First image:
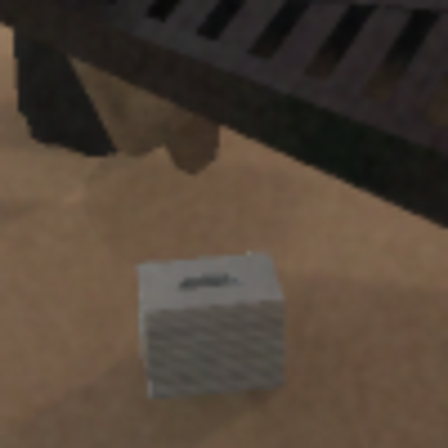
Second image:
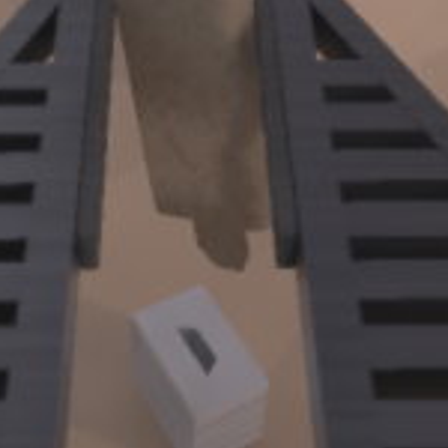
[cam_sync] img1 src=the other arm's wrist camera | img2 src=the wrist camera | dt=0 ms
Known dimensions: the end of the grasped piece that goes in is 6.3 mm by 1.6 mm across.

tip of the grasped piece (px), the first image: (203, 166)
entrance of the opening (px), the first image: (209, 281)
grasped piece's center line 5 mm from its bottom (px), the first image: (184, 128)
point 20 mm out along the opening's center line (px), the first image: (204, 112)
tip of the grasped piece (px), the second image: (231, 267)
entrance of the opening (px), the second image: (198, 347)
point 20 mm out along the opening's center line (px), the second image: (209, 226)
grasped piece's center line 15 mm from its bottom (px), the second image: (207, 140)
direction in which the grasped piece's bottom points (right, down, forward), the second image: [0.18, 0.93, 0.33]
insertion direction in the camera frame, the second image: [-0.03, 0.79, 0.61]
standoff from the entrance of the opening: 12.0 mm
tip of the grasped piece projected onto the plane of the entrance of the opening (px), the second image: (223, 336)
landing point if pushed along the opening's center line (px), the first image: (206, 265)

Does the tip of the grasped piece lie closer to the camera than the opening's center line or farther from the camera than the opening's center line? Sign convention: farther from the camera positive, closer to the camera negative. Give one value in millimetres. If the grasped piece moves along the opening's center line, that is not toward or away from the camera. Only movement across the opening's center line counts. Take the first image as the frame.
3.1

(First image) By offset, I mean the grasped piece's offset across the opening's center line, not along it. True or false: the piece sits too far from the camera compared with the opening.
True

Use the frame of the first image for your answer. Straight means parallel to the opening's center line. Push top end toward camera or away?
away

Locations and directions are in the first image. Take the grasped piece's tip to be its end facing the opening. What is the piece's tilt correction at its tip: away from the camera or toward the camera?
The tip needs 5° toward the camera.

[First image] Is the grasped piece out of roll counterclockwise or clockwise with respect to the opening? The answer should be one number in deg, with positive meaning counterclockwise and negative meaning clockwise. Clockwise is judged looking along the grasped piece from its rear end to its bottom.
30

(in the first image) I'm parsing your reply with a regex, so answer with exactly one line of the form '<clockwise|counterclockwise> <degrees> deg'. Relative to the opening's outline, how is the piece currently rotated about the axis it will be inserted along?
counterclockwise 30 deg

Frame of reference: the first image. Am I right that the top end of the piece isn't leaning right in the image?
Yes
